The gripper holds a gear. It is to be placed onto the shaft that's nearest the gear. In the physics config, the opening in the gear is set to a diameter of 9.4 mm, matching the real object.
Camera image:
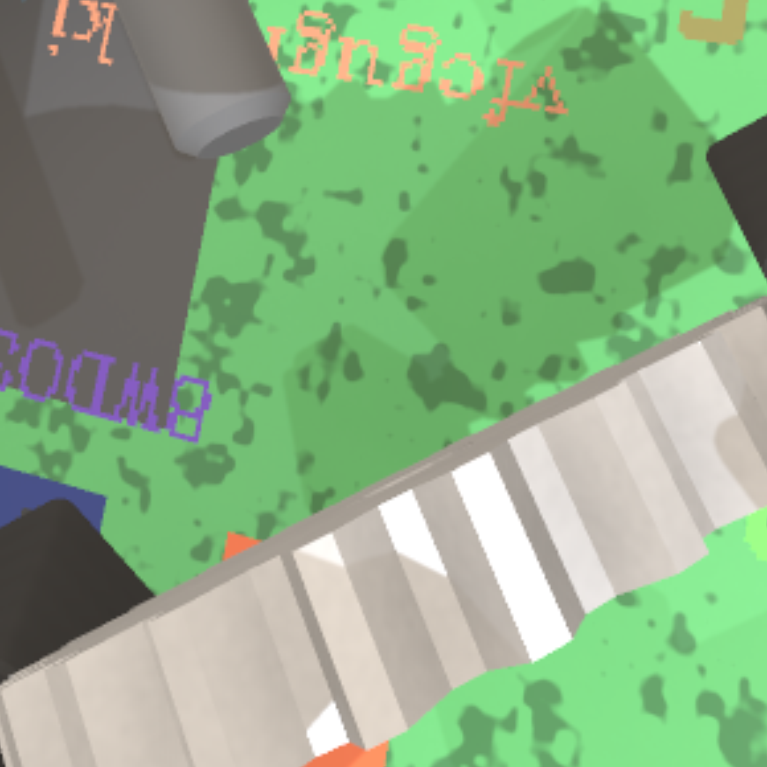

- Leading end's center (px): (409, 474)
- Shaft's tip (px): (240, 138)
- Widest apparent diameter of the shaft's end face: 91 px
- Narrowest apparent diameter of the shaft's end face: 22 px
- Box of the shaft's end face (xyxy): [198, 116, 281, 159]
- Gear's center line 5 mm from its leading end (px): (440, 549)
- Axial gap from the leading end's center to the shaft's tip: 25.2 mm
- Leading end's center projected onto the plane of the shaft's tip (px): (262, 141)

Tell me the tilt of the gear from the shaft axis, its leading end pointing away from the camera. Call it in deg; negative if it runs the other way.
+1

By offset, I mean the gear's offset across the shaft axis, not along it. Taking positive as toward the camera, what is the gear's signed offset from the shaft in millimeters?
-3.5 mm

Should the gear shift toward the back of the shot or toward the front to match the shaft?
Toward the front

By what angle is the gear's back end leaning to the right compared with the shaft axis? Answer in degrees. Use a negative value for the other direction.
-1
